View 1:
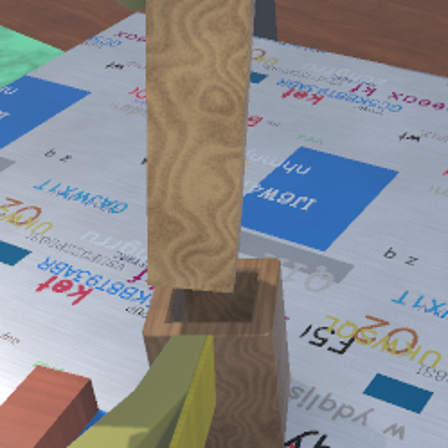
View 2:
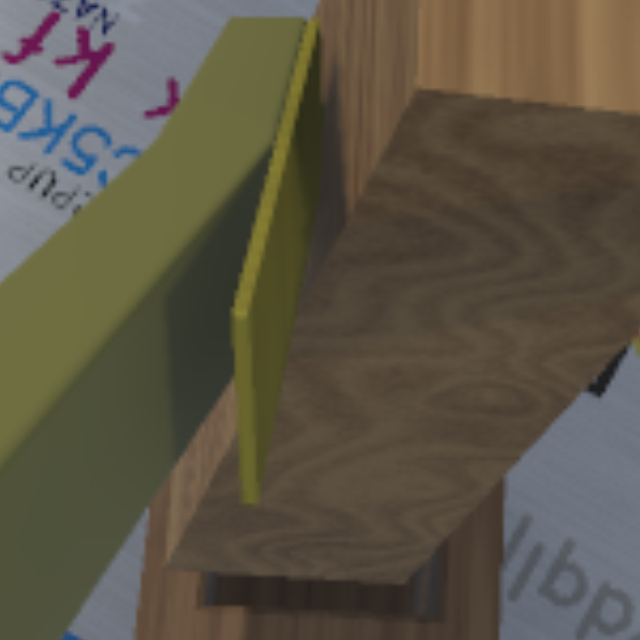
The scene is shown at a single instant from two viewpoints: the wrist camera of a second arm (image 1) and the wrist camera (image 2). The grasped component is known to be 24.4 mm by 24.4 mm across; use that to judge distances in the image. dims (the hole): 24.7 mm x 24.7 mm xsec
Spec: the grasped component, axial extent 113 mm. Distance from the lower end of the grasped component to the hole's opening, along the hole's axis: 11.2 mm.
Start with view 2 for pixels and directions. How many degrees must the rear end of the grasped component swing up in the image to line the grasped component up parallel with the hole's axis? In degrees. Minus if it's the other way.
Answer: -1

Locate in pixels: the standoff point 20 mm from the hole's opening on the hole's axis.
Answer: x=338, y=439

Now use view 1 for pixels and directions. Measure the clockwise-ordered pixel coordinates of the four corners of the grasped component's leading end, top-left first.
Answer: x=160, y=237, x=239, y=244, x=232, y=293, x=147, y=285

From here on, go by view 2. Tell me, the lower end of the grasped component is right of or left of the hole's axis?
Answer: left

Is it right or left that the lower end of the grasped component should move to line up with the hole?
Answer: right

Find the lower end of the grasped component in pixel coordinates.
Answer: x=292, y=457

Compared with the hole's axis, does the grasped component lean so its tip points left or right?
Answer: left

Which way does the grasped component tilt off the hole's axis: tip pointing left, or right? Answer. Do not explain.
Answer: left

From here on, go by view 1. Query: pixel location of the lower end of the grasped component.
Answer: x=195, y=264

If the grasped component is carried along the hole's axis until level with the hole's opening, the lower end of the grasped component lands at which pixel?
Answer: x=200, y=293

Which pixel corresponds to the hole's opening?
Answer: x=214, y=294

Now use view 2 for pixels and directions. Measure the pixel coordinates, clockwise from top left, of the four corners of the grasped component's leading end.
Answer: x=184, y=334, x=410, y=354, x=403, y=583, x=164, y=569

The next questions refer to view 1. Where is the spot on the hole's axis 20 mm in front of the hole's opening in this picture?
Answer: x=206, y=240

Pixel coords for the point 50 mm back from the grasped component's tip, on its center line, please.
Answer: x=199, y=113

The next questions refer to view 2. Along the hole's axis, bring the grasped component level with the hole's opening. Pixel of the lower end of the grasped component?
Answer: x=289, y=486

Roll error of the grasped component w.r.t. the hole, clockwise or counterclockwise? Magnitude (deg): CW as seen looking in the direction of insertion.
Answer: counterclockwise, 1 degree

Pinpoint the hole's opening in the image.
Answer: x=330, y=492

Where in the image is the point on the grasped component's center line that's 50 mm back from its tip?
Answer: x=395, y=291

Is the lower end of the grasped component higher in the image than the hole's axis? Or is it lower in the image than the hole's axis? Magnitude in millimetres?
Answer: higher, 1 mm

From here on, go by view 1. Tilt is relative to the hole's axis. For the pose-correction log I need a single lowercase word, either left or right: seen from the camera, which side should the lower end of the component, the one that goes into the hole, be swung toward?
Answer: right

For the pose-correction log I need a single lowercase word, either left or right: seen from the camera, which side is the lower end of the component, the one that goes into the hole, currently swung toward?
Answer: left
